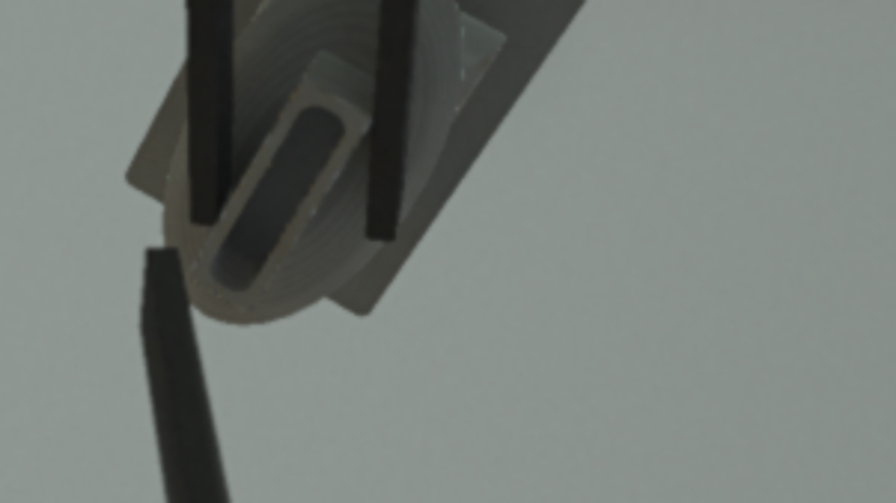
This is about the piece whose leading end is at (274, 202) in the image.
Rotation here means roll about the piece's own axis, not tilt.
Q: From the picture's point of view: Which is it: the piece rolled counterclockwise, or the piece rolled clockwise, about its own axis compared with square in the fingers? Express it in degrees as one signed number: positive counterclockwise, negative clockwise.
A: -25.9
